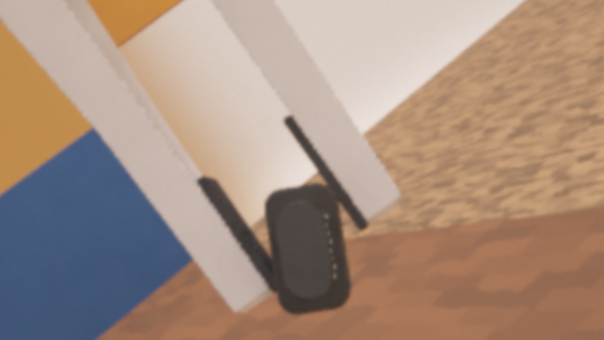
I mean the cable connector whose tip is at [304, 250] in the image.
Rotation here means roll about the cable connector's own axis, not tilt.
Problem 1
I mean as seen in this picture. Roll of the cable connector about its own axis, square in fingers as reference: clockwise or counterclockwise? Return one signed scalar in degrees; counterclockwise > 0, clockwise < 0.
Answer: -26
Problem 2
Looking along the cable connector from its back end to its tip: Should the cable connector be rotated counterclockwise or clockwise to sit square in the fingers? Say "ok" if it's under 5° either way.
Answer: Clockwise
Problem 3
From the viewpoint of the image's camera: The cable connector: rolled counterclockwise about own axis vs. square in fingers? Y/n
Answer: No
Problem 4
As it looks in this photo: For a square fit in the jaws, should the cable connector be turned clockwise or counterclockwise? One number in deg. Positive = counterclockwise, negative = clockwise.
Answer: +26
